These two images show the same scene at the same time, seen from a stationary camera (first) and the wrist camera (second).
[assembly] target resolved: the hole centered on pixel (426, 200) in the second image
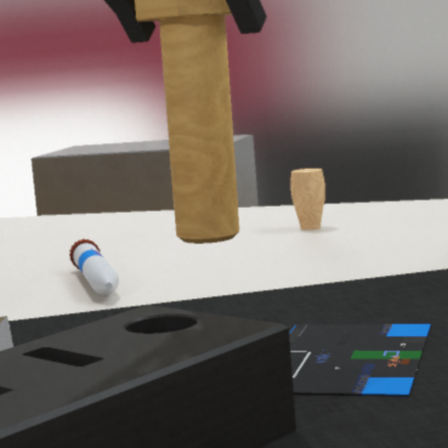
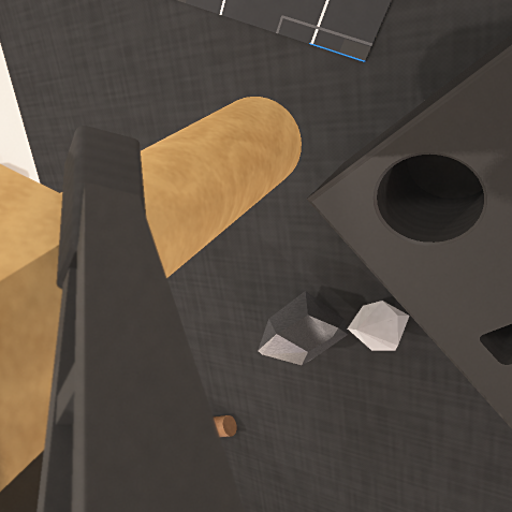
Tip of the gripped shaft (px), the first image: [208, 238]
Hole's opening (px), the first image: [161, 323]
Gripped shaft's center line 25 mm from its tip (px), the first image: [202, 164]
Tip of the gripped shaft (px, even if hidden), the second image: [259, 140]
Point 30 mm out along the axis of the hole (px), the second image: [392, 255]
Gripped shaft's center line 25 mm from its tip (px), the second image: [207, 175]
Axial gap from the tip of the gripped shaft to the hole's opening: 19 mm
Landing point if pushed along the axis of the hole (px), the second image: [291, 118]
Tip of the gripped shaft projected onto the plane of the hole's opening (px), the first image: [212, 294]
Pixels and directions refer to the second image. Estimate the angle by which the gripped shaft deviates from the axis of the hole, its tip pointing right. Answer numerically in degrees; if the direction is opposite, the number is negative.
0
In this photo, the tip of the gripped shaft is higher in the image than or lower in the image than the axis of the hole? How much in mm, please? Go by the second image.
12 mm higher
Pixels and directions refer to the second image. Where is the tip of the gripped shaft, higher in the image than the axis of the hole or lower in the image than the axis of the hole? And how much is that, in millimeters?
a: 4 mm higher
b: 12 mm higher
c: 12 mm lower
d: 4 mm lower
b
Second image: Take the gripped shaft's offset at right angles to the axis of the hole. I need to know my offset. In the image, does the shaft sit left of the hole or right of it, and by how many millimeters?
Left of it, 36 mm
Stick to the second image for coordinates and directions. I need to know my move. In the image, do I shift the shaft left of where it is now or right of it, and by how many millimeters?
Right of it, 36 mm
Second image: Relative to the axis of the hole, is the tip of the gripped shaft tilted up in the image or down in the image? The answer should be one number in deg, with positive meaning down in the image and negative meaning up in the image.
1
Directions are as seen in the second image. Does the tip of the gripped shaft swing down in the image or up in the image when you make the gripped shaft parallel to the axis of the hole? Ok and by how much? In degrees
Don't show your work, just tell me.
1° up
